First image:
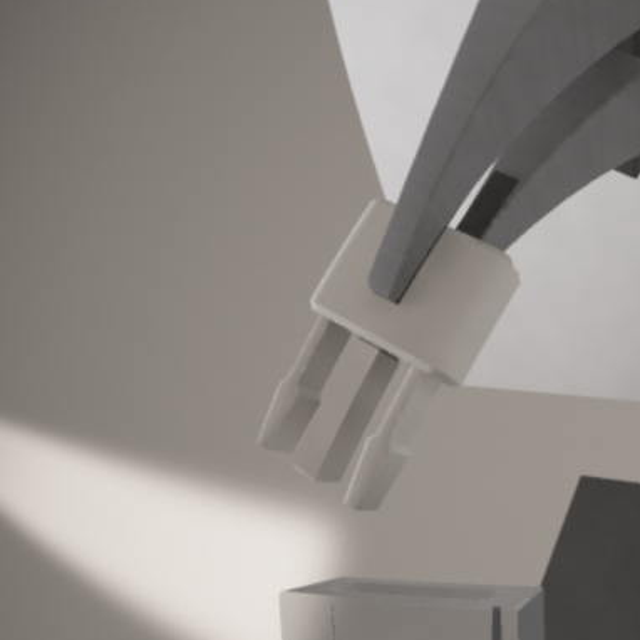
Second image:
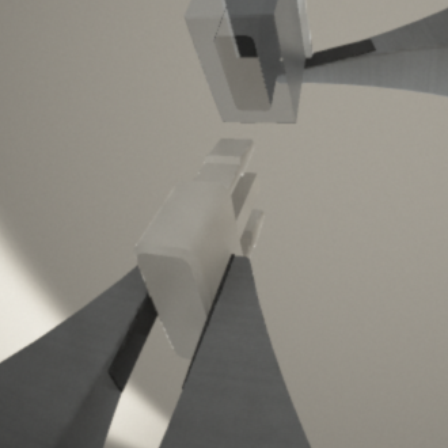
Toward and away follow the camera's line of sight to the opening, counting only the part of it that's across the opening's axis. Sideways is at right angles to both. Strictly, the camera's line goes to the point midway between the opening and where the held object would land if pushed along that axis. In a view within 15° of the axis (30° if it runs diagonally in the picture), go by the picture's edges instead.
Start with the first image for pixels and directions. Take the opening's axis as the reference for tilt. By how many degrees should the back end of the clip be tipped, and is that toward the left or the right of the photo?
24.5°, toward the left.

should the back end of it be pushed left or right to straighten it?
left

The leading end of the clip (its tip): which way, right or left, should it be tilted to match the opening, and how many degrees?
Right, 24.5°

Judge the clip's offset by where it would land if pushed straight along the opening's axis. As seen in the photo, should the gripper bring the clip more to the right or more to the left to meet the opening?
It should bring it more to the right.

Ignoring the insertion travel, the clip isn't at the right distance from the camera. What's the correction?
Bring it closer to the camera.
